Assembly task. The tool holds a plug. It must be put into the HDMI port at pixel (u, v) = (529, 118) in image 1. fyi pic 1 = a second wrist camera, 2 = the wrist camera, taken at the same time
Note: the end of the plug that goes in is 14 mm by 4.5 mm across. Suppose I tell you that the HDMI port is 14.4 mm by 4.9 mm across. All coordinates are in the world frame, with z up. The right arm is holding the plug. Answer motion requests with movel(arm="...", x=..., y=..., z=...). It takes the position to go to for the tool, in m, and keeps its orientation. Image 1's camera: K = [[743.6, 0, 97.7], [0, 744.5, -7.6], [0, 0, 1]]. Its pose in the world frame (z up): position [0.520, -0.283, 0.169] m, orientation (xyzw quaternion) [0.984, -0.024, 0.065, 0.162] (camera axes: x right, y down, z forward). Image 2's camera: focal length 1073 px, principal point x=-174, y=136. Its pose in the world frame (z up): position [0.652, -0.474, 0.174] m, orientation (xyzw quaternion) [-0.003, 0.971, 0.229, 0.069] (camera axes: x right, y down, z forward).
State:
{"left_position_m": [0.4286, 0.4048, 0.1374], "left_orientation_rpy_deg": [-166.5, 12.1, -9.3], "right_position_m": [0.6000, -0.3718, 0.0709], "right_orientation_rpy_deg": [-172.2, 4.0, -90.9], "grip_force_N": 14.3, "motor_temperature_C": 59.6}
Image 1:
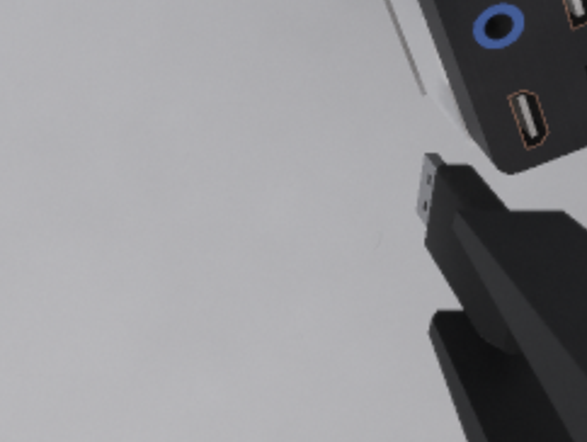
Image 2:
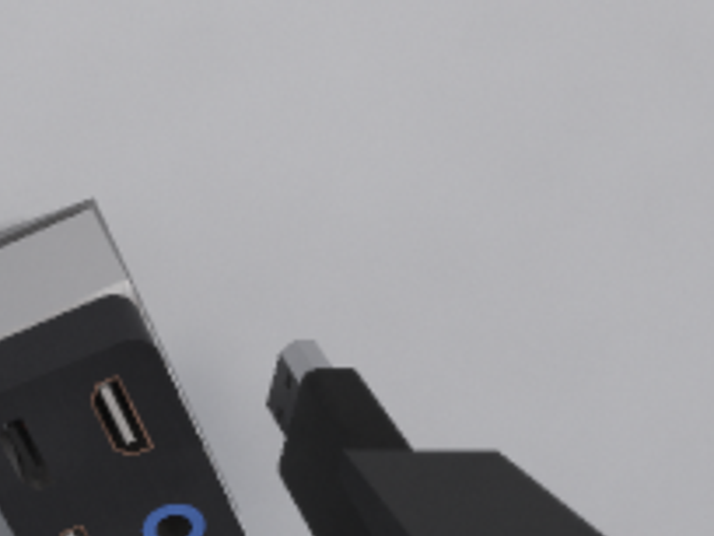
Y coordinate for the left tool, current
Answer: 0.4048 m
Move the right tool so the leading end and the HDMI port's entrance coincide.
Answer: movel(arm="right", x=0.6223, y=-0.3601, z=0.0687)
